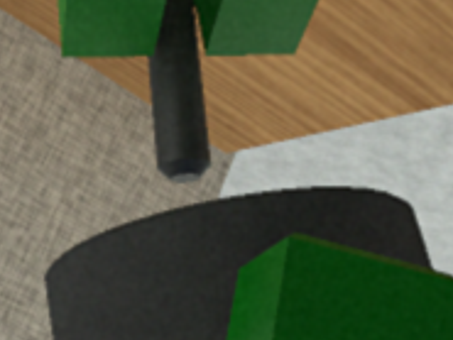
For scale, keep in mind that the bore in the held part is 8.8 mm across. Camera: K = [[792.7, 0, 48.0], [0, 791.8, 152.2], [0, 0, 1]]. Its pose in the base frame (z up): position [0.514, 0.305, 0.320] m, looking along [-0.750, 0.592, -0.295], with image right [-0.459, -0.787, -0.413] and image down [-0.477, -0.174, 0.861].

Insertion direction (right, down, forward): [-0.04, -0.94, 0.33]
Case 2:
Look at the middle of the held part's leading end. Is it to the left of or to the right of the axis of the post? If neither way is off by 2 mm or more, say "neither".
Right
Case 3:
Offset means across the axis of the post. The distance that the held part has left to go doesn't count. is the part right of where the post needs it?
yes
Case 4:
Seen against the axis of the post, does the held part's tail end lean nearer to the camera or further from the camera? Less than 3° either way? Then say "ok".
ok
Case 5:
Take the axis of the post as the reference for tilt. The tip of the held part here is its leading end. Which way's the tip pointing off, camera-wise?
Away from the camera.
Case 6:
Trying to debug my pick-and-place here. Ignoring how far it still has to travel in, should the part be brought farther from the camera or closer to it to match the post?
Farther
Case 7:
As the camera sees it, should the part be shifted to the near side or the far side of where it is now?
the far side
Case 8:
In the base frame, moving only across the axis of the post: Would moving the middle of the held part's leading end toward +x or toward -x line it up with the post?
-x
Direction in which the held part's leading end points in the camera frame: [-0.13, -0.92, 0.38]
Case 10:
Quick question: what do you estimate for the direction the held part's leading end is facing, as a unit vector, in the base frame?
[0.22, 0.49, -0.85]
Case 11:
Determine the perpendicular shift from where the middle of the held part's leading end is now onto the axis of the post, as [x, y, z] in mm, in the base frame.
[-10.3, 7.5, 0.6]
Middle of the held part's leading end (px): (221,248)
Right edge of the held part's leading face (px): (407,215)
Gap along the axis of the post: 13.4 mm
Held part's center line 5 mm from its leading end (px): (230,287)
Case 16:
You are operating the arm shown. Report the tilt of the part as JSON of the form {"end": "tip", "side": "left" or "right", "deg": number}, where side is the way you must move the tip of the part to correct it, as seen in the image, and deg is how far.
{"end": "tip", "side": "right", "deg": 6}
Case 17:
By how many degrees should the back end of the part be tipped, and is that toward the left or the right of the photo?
6°, toward the left.
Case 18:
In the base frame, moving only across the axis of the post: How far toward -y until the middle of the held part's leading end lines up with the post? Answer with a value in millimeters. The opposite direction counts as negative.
-7.5
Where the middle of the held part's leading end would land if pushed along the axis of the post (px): (211,150)
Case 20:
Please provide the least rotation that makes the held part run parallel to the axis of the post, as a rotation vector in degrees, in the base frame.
[-6, 0, -1]
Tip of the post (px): (185,178)
